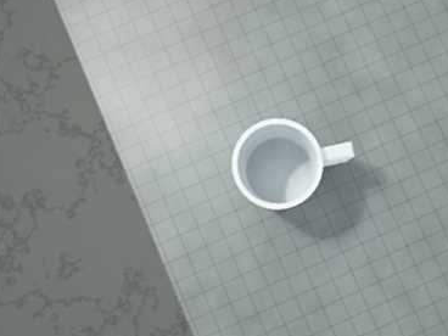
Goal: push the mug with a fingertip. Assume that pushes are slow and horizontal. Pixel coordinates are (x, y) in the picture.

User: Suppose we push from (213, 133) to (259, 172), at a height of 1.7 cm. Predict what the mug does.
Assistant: It slides, and turns counterclockwise by about 15° (seen from above).
